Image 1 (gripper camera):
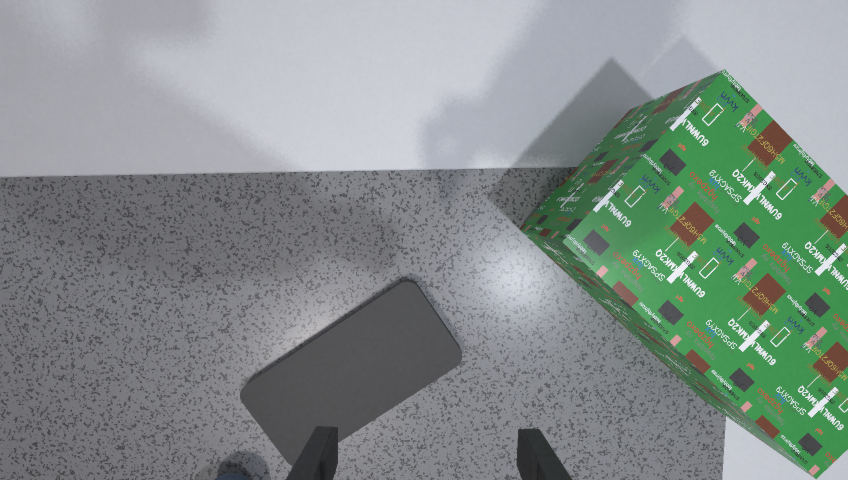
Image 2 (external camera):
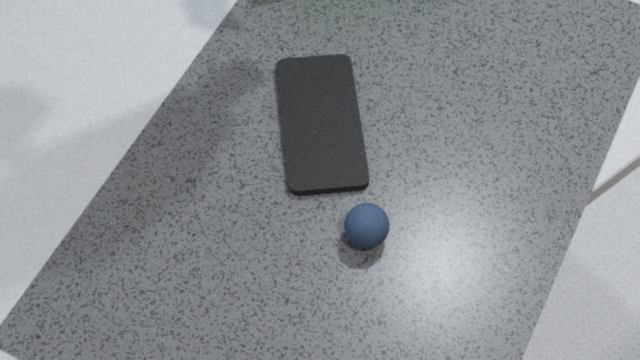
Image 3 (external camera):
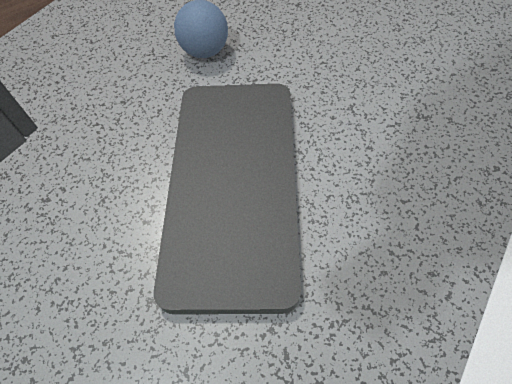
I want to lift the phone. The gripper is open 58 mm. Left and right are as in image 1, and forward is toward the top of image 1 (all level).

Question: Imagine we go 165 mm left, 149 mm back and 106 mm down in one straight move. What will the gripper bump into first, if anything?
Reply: Nothing
